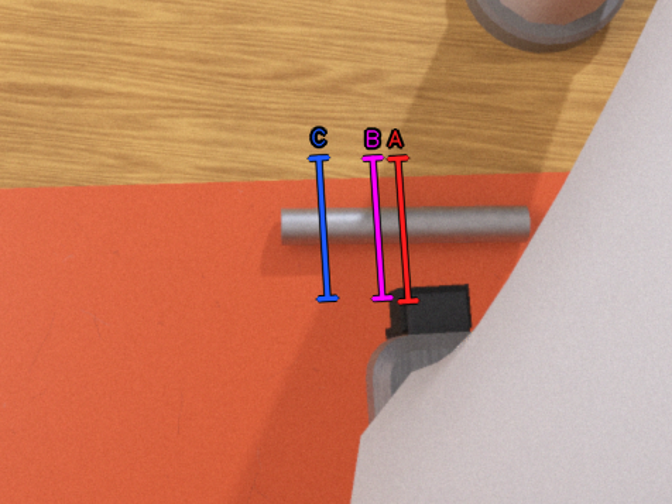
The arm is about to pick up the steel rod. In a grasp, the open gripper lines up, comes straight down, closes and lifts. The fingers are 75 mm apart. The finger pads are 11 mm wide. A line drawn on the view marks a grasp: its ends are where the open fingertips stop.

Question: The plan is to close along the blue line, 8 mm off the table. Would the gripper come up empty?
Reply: No.
